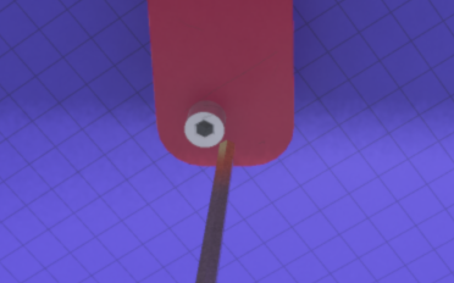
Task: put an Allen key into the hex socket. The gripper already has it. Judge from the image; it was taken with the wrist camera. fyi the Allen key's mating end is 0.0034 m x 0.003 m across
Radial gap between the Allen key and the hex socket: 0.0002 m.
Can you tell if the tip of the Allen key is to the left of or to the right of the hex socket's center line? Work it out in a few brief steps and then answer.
Tip at [227, 146], hex socket at [204, 129]
Gap along the axis ≈ 6.5 mm
Pushed straight in, it lands at [230, 130]
Its miss has a component of 25.5 px to the right
Scale that way ≈ 4.86 px/mm
Offset = 25.5 / 4.86 = 5.2 mm
Answer: Right
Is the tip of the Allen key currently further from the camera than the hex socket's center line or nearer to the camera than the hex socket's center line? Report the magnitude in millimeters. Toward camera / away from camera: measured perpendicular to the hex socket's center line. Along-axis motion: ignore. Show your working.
Tip at [227, 146], hex socket at [204, 129]
Gap along the axis ≈ 6.5 mm
Pushed straight in, it lands at [230, 130]
Its miss has a component of 4.4 px nearer to the camera
Scale that way ≈ 4.29 px/mm
Offset = 4.4 / 4.29 = 1.0 mm
Answer: Nearer, 1.0 mm
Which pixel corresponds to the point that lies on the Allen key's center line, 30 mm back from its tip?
[212, 246]
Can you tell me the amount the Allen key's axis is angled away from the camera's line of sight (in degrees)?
31°
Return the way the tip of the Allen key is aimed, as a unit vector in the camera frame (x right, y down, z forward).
[0.03, -0.31, 0.95]
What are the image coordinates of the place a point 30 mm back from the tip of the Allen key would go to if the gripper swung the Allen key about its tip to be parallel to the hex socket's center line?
[212, 246]
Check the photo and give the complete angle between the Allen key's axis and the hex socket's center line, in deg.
0°
